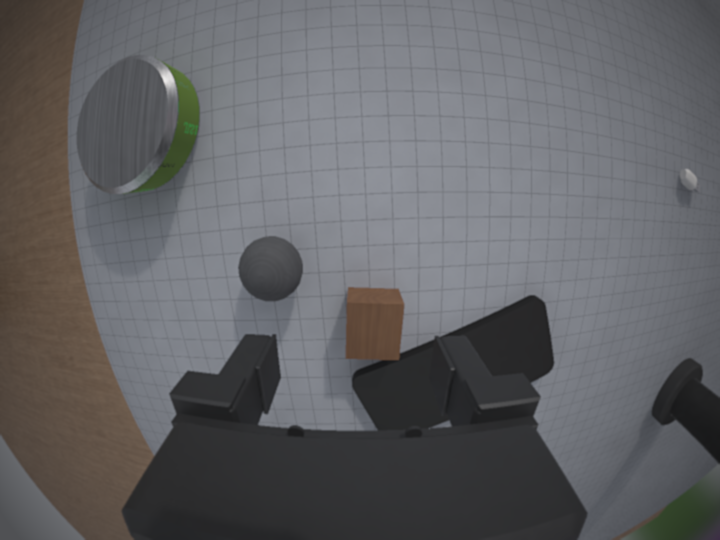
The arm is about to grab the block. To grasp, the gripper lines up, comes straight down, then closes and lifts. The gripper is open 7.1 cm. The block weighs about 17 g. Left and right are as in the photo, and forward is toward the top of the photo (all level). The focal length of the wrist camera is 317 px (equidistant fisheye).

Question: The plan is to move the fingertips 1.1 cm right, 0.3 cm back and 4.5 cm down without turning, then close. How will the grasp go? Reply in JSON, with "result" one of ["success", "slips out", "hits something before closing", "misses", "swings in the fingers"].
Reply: {"result": "success"}

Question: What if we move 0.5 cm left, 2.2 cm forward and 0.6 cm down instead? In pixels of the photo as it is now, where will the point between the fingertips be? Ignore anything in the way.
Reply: (343, 310)

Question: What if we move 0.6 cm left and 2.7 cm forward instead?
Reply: (340, 304)

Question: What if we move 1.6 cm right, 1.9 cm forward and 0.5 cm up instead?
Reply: (393, 326)

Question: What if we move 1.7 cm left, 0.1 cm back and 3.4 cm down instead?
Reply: (325, 327)

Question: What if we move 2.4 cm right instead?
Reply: (408, 357)

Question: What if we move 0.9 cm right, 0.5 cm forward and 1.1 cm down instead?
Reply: (373, 337)

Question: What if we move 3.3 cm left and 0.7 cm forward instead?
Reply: (282, 343)

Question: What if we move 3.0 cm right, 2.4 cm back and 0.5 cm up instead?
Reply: (418, 403)
